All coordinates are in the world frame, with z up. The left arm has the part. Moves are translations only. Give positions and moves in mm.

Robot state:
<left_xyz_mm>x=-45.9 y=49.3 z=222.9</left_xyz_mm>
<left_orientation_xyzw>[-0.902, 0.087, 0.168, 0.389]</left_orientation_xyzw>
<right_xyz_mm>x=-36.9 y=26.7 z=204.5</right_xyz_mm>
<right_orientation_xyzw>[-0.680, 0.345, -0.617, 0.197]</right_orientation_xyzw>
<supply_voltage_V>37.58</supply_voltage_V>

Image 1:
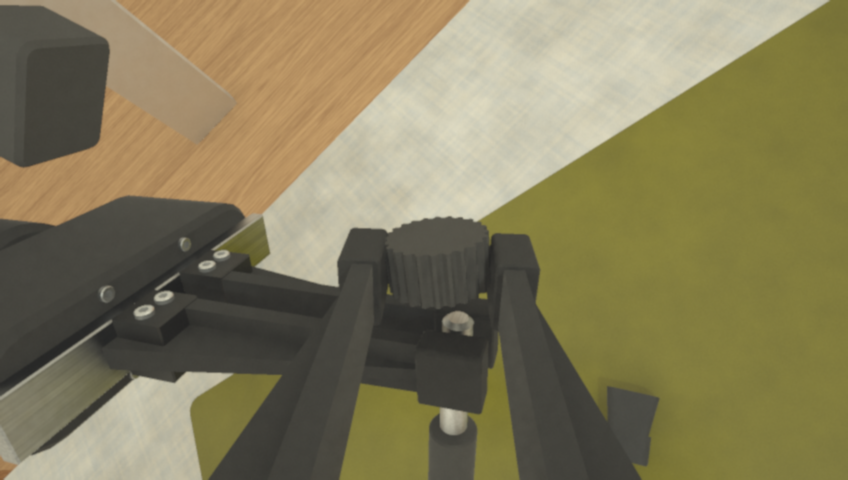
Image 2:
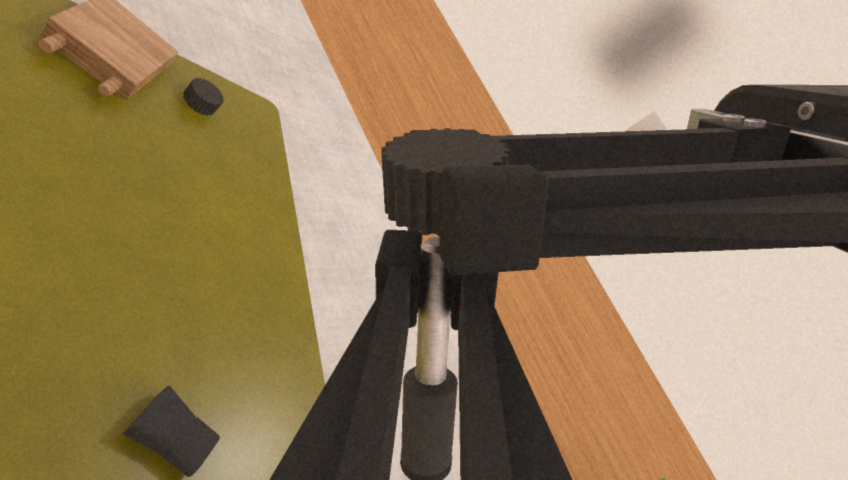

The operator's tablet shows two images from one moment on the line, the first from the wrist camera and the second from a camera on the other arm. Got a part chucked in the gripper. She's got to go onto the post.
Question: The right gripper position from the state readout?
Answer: x=-36.9 y=26.7 z=204.5
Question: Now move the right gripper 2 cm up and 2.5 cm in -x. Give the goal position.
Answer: x=-61.9 y=26.7 z=224.5
